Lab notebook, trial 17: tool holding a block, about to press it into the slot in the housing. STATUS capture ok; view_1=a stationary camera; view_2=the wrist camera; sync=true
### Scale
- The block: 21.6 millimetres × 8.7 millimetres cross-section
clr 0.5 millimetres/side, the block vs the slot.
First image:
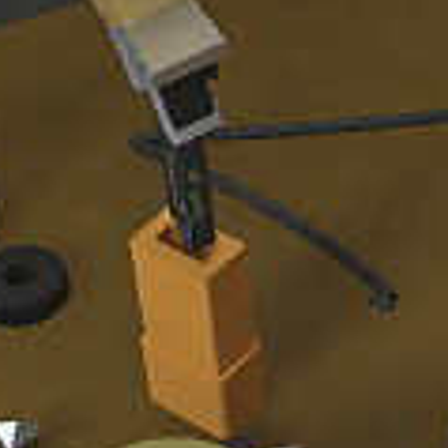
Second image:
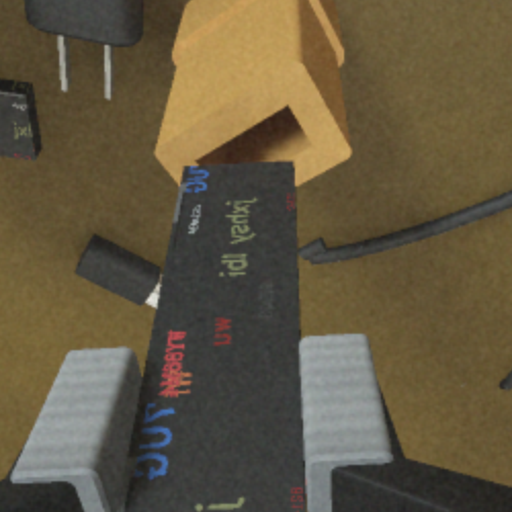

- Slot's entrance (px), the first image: (187, 242)
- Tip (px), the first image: (192, 228)
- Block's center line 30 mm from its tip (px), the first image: (184, 161)
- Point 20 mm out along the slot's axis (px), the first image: (181, 199)
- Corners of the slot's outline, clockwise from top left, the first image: (153, 237), (171, 222), (221, 247), (203, 263)
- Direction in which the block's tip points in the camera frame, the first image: [0.01, 0.69, 0.72]
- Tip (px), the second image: (241, 183)
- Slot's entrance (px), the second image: (253, 153)
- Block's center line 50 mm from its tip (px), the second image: (227, 362)
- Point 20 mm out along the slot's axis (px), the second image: (250, 207)
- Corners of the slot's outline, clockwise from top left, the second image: (194, 160), (288, 104), (312, 145), (222, 196)
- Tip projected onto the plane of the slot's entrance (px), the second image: (242, 163)
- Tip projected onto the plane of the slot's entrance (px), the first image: (195, 245)
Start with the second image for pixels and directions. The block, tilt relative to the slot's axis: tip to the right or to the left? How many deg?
0°
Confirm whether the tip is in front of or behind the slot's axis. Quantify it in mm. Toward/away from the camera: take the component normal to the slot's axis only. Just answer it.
Behind, 2.4 mm
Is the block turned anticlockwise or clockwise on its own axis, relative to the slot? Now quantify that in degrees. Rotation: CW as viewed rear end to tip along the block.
Clockwise, 28°
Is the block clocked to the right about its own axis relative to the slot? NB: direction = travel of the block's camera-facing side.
Yes
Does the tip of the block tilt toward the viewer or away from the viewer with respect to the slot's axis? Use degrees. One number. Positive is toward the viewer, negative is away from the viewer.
0
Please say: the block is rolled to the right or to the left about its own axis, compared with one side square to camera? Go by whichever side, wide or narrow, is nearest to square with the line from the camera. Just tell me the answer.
Left
